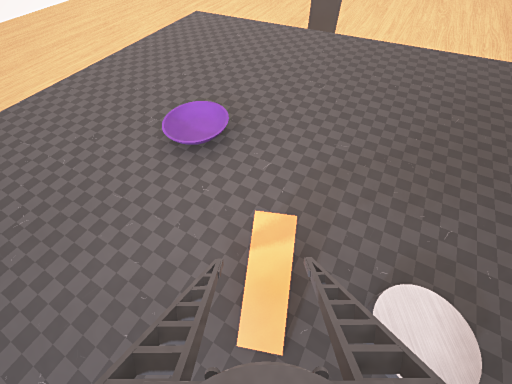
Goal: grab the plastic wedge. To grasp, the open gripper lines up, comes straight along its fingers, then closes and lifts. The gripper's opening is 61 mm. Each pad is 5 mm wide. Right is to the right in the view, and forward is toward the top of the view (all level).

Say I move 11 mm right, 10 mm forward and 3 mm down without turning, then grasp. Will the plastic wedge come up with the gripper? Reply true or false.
false

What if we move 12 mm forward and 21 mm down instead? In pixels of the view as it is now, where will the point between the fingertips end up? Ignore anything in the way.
(263, 255)

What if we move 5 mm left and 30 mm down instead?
(257, 272)

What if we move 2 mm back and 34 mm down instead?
(263, 276)
